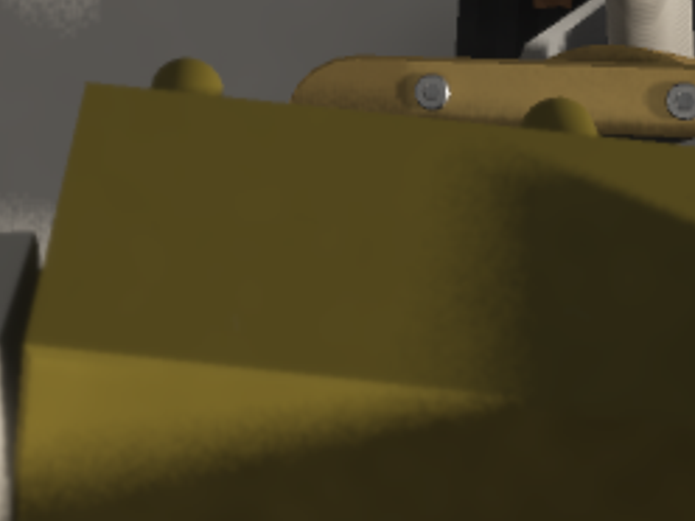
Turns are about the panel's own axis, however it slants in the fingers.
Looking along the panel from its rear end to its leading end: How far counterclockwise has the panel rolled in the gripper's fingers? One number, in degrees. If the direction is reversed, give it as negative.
-9
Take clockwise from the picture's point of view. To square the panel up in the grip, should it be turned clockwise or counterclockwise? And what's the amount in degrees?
counterclockwise, 9 degrees
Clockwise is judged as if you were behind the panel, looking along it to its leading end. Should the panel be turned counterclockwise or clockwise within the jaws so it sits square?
counterclockwise
